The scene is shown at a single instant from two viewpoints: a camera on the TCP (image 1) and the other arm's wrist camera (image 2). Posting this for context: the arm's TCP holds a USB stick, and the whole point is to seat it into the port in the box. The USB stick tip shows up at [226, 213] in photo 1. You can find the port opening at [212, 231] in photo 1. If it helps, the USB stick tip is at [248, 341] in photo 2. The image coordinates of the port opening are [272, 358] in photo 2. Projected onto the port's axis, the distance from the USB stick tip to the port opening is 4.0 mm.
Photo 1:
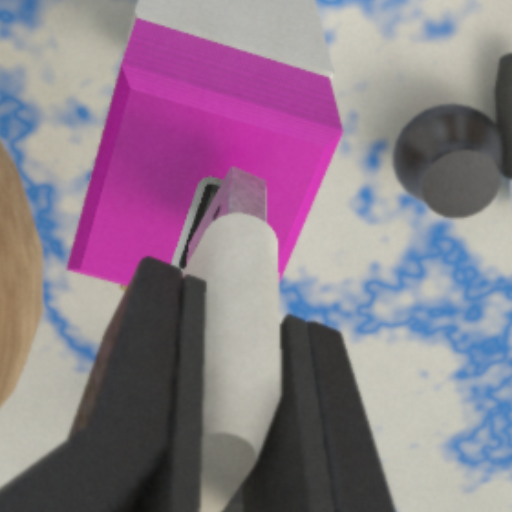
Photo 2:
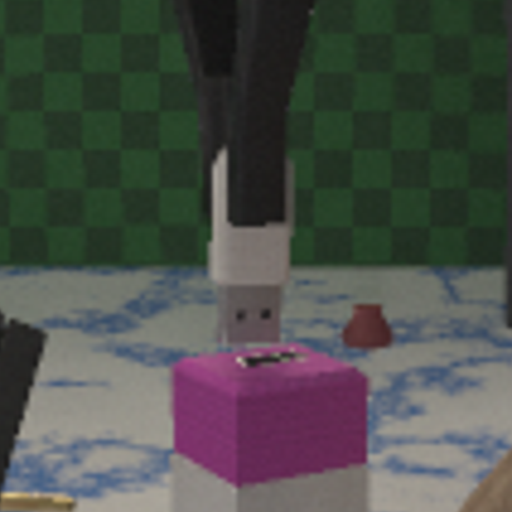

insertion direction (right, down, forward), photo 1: [0.02, -0.51, 0.86]

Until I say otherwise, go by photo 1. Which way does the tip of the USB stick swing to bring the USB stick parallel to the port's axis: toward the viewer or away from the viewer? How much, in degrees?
1 degree away

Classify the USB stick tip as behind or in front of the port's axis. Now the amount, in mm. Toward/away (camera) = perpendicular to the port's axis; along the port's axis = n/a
5.0 mm in front

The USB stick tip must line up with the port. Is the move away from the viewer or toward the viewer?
away

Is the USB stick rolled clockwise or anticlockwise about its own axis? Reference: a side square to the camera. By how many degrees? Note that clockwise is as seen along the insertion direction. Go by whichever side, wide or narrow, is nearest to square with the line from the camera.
22 degrees clockwise
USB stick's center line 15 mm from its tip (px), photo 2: [250, 266]

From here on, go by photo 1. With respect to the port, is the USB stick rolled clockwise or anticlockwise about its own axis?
clockwise

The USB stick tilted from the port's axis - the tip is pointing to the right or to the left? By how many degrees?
1 degree right
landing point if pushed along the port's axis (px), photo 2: [248, 361]
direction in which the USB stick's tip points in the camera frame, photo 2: [-0.04, 0.97, 0.23]
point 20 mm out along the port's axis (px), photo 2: [272, 258]
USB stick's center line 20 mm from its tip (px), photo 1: [219, 319]
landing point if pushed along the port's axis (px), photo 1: [227, 196]

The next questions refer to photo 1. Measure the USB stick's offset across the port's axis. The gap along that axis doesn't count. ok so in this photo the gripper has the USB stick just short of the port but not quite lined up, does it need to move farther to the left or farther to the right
farther to the left

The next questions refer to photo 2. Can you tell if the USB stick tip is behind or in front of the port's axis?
in front
